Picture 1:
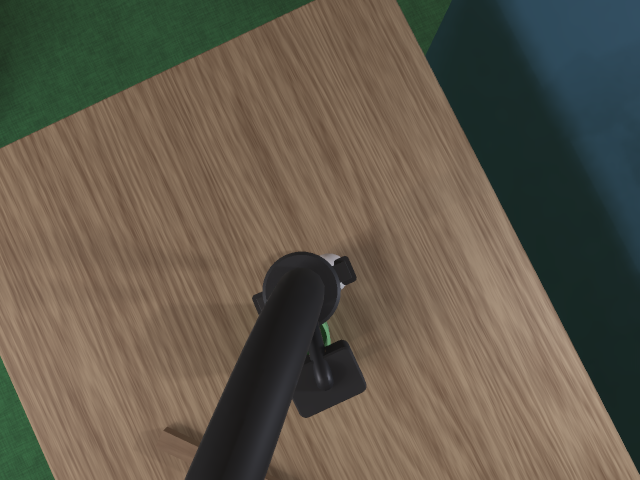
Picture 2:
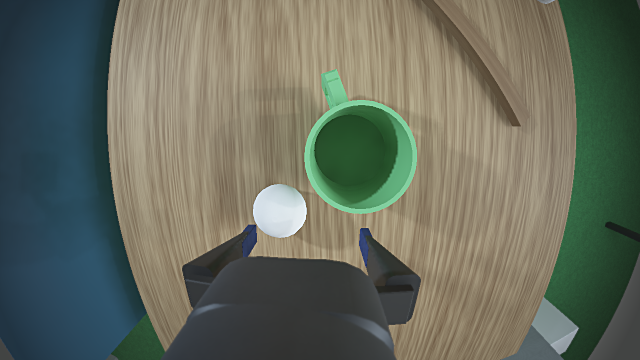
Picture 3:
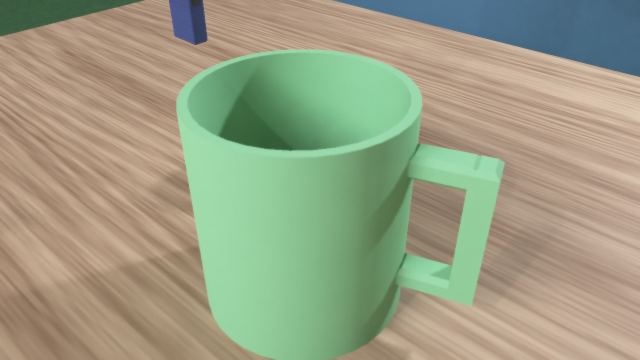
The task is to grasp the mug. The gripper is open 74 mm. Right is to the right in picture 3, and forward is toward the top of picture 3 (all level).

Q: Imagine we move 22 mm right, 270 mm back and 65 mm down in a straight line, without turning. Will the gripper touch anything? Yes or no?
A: Yes
